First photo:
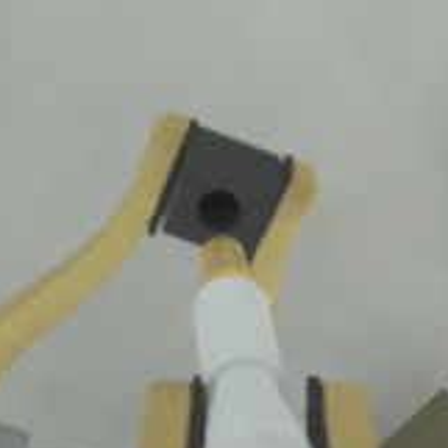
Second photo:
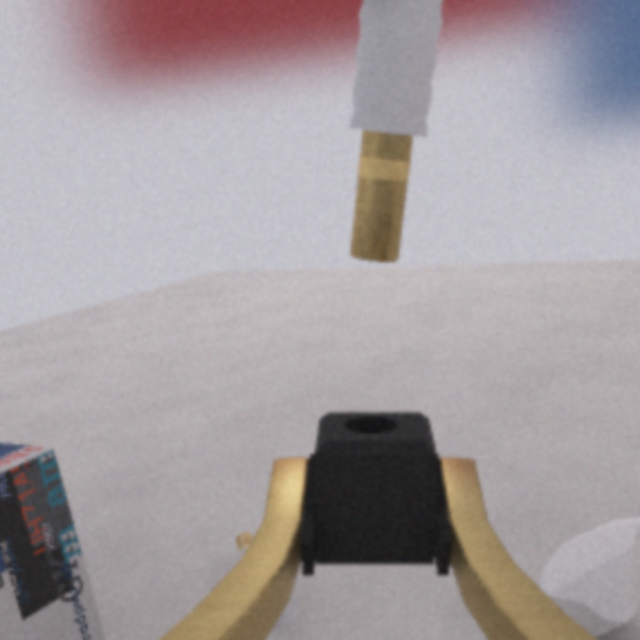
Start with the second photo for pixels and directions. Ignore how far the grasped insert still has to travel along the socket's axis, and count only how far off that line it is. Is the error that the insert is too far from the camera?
Yes

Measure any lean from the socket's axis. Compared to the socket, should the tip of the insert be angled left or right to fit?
Right.

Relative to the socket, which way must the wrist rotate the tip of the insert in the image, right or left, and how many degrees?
Right, 6 degrees
